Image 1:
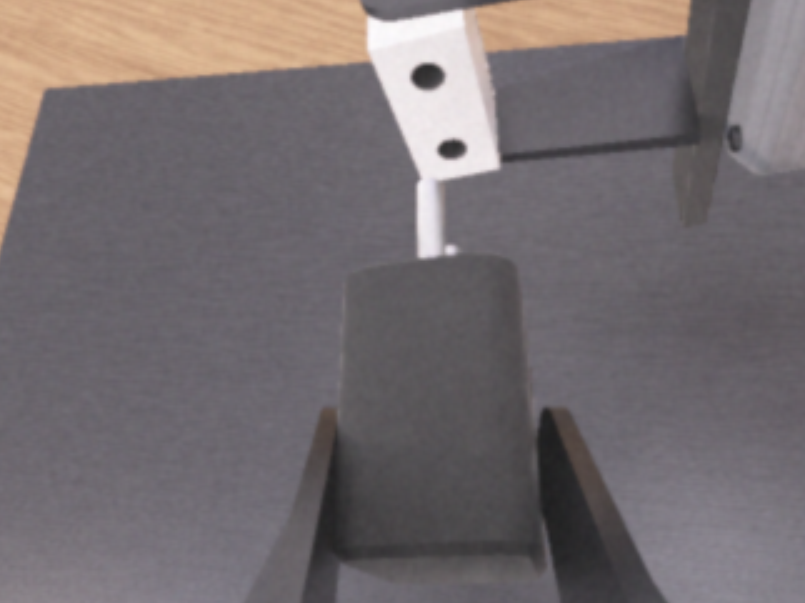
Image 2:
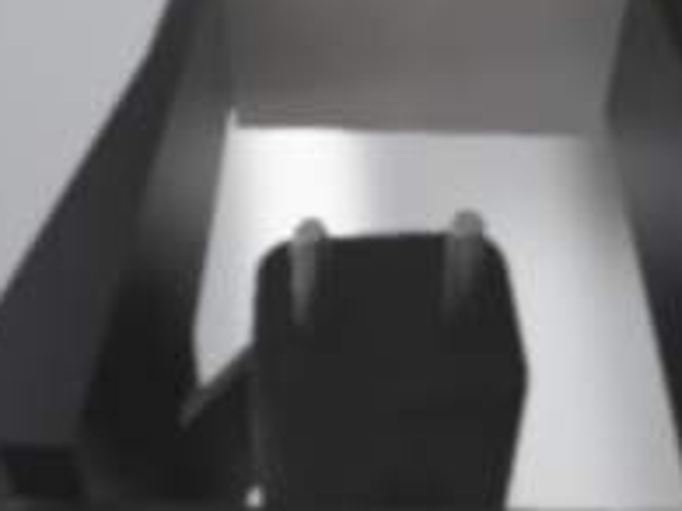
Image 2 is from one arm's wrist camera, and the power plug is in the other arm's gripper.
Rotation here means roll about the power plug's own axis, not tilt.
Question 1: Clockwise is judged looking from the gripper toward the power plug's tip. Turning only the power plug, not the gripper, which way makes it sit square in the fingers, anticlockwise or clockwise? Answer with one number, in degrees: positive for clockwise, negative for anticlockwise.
12

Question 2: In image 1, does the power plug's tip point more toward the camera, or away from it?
away

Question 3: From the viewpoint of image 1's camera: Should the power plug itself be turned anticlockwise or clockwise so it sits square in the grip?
clockwise

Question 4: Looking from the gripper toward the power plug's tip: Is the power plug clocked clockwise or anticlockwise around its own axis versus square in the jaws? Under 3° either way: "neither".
anticlockwise

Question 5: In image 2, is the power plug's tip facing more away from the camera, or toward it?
toward

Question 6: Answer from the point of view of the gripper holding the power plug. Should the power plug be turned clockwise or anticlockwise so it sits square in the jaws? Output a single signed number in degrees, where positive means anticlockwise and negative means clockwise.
-12
